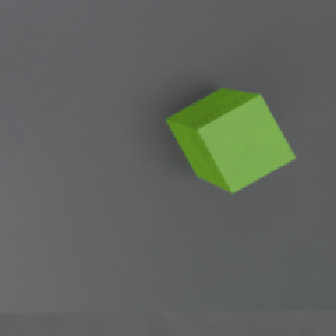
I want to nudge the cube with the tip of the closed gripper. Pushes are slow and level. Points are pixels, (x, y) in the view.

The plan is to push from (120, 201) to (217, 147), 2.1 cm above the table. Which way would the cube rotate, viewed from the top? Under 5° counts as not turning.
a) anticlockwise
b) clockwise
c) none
c
